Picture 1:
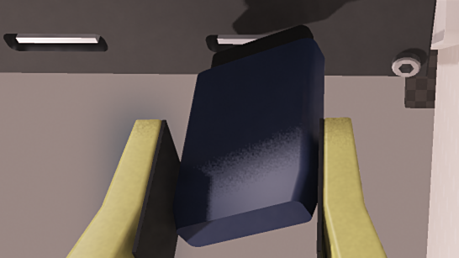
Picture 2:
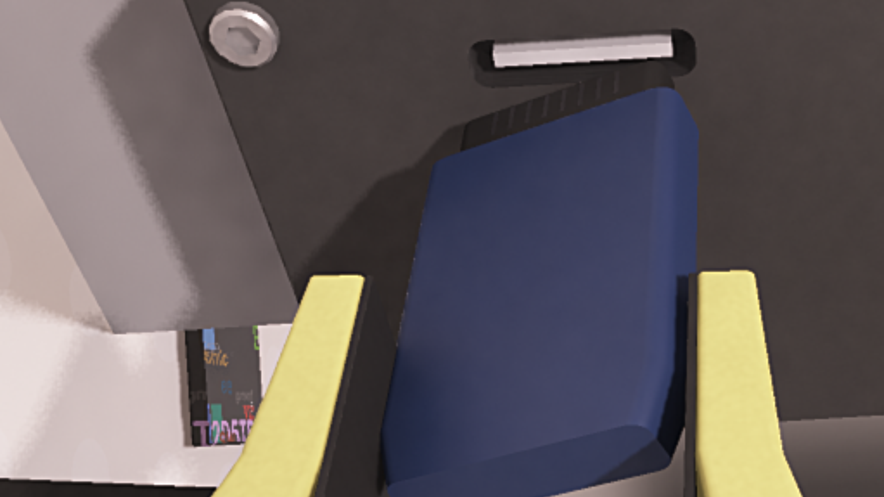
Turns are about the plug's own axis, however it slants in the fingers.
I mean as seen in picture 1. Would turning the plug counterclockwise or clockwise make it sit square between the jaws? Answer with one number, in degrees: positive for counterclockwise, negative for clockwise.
-21
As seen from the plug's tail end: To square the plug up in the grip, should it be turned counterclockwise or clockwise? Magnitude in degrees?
21° clockwise
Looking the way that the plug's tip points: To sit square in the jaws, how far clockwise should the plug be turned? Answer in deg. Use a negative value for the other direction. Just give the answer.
21
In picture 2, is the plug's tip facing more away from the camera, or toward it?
away
